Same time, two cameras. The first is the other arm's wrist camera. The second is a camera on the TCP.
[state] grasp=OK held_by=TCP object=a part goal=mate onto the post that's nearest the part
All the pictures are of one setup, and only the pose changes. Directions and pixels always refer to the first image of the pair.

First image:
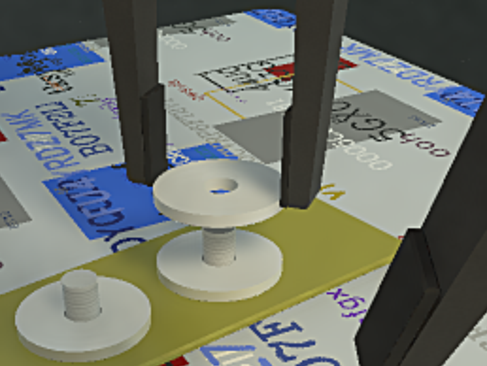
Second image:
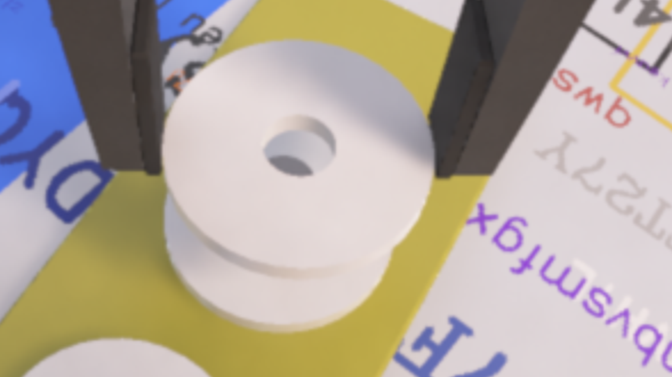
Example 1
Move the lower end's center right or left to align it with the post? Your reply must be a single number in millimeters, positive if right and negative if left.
-0.3

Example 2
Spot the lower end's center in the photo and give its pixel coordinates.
(219, 197)

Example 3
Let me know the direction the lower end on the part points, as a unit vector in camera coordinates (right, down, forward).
[0.06, 0.82, 0.57]

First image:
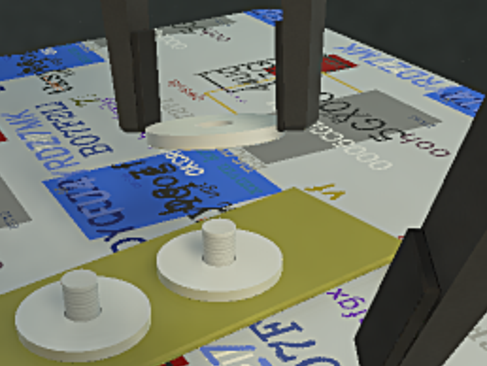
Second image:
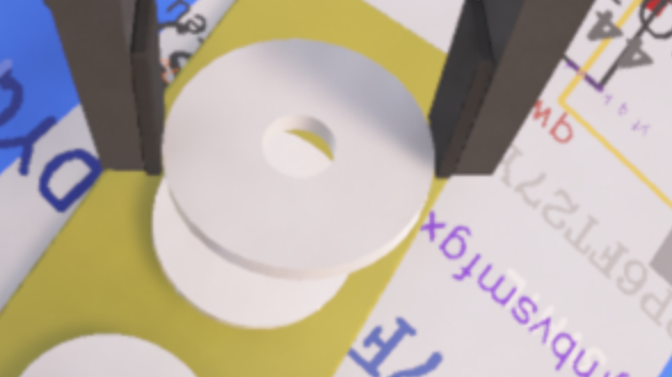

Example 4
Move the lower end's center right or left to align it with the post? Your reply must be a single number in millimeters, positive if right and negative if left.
+1.1

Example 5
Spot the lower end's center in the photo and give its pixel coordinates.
(215, 138)

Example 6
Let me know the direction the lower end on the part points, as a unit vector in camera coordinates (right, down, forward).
[0.08, 0.92, 0.37]
